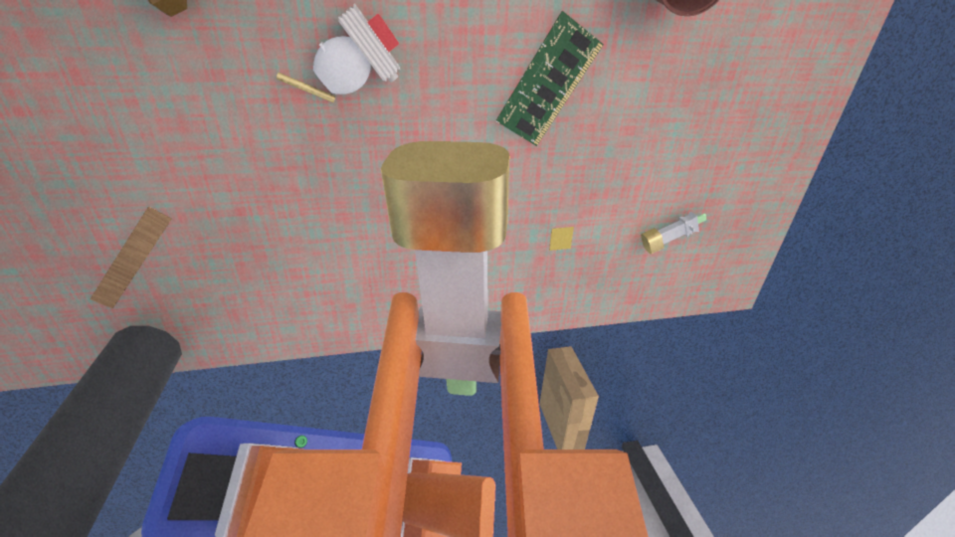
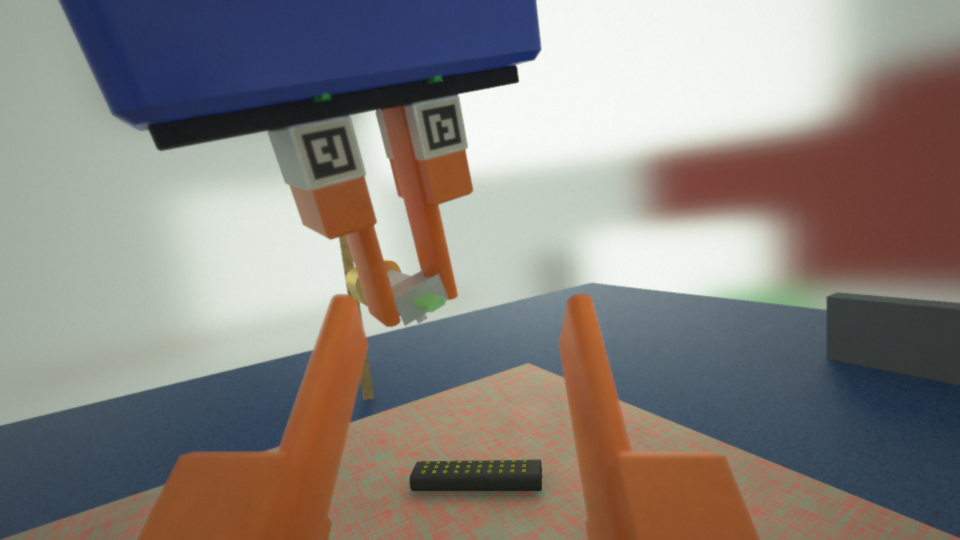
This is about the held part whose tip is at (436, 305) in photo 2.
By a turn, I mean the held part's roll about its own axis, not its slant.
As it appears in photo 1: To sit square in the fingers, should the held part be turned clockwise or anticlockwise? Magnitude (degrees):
7° anticlockwise

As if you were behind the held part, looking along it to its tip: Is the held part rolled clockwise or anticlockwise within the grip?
Clockwise
